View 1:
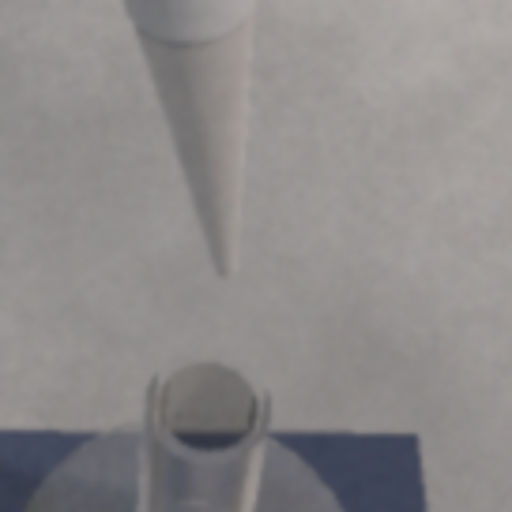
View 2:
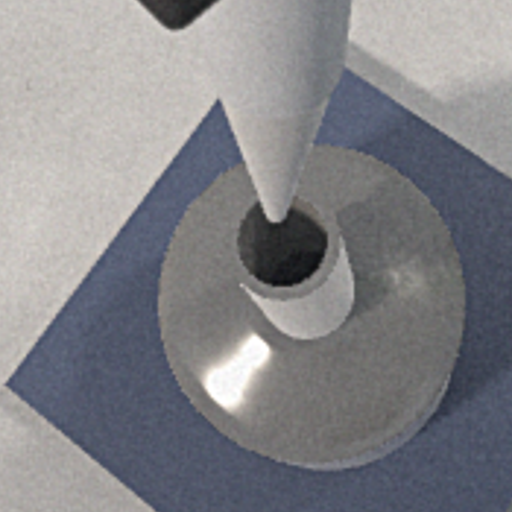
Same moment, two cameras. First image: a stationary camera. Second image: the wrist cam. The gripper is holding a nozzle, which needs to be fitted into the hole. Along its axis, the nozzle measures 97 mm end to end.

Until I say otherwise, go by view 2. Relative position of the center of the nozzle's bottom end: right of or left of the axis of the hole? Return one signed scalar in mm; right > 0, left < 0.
2
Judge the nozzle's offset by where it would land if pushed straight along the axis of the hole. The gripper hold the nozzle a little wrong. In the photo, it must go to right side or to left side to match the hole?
Left side
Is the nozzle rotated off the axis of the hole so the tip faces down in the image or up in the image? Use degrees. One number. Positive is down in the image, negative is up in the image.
5.7
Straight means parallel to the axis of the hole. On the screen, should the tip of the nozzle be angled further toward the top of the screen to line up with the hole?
Yes
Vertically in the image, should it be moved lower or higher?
Higher
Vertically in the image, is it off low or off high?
Low
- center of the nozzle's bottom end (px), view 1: (225, 270)
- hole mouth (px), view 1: (208, 406)
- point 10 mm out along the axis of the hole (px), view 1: (212, 369)
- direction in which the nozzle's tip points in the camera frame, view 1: [0.16, 0.58, 0.80]
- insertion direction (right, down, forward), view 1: [0.02, 0.57, 0.82]
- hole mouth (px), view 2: (282, 240)
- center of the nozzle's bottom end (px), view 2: (276, 212)
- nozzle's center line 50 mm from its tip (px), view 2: (274, 44)
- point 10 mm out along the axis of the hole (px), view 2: (276, 227)
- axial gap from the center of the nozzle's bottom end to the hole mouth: 29 mm
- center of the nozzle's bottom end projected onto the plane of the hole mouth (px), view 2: (295, 253)
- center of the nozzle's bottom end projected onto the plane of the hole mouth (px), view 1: (210, 388)
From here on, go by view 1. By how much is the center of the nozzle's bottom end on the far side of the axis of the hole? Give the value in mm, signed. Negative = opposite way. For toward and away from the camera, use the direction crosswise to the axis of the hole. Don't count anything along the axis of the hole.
2
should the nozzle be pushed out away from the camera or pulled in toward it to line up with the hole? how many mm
pulled in toward the camera, 2 mm
